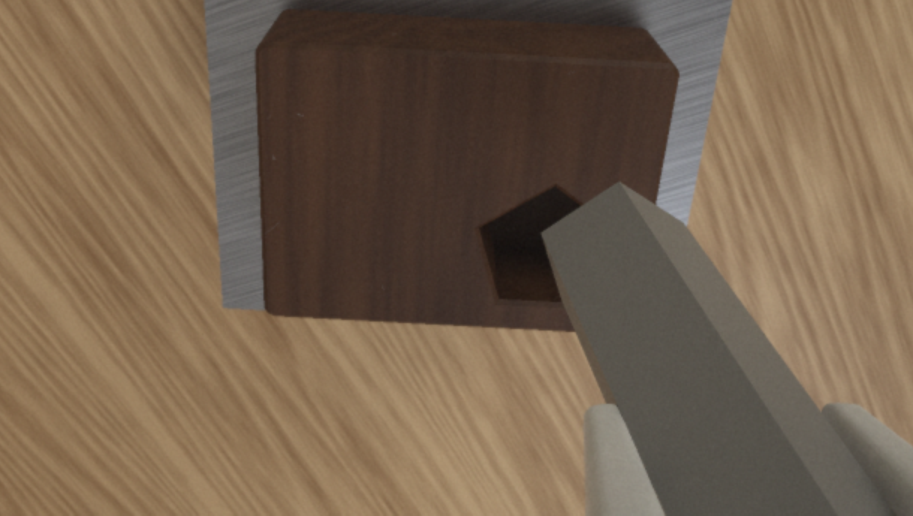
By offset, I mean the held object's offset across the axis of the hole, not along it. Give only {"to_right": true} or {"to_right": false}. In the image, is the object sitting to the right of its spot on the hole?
{"to_right": true}

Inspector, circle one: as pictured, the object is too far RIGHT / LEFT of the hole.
Right

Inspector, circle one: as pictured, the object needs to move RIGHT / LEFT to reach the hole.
Left

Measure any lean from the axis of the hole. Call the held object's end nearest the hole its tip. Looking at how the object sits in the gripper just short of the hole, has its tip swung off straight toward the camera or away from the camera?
Its tip has swung 6° toward the camera.

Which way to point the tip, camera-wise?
Away from the camera.

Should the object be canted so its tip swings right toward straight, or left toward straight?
Right

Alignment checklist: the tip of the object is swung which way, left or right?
left

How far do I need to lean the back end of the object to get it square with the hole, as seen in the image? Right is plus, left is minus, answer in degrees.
-7°

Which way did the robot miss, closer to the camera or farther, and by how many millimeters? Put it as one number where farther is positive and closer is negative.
-16.1 mm

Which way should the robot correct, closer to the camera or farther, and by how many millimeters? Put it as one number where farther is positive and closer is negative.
+16.1 mm

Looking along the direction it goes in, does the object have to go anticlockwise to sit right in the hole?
No
